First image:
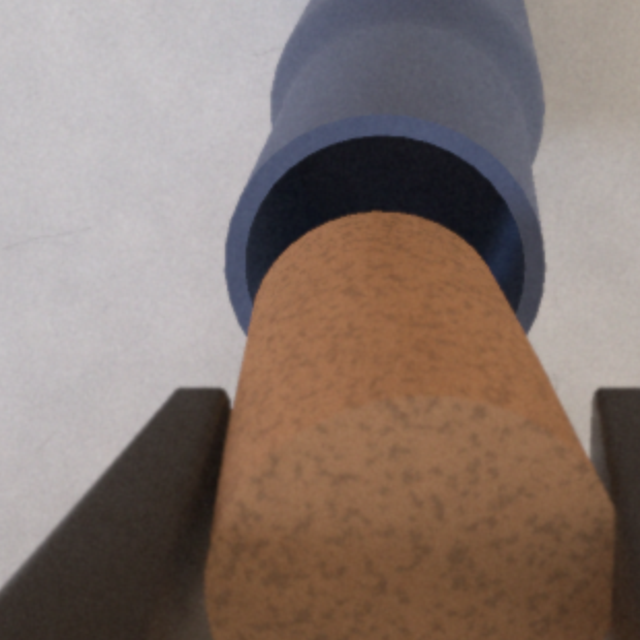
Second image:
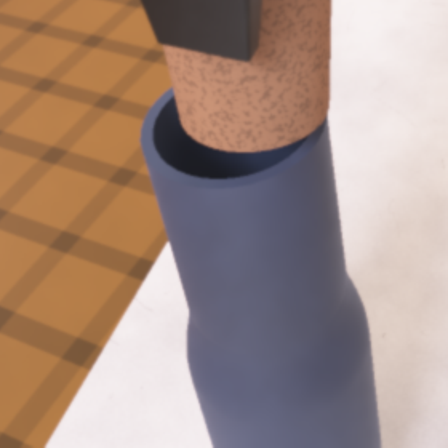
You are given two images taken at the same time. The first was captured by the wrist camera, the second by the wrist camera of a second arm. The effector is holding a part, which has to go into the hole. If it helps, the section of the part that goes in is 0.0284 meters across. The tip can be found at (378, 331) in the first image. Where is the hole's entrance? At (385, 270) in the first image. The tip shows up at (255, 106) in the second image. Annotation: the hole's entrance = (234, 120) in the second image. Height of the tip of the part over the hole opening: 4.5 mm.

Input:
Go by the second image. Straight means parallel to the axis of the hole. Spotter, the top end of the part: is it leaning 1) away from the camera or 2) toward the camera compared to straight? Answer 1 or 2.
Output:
1
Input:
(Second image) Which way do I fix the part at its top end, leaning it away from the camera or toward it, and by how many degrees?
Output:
Toward the camera, 5.7°
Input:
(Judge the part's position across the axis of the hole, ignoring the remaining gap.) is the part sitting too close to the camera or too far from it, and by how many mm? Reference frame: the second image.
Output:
too close to the camera, 2.8 mm
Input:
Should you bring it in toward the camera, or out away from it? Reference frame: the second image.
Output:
Out away from it
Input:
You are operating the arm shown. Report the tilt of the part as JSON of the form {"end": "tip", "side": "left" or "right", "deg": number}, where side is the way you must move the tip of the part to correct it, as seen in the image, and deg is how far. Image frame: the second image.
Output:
{"end": "tip", "side": "right", "deg": 3.7}
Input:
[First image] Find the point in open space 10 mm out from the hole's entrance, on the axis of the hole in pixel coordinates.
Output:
(379, 308)
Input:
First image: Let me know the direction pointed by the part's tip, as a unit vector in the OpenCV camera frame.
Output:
[-0.12, -0.35, 0.93]
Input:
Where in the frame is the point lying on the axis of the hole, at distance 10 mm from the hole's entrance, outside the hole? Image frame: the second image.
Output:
(225, 76)
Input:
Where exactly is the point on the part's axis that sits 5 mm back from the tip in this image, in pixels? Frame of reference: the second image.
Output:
(253, 81)
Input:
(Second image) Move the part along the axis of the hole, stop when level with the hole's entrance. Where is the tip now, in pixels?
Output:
(259, 125)
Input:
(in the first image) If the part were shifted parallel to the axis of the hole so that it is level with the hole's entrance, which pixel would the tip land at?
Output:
(381, 314)
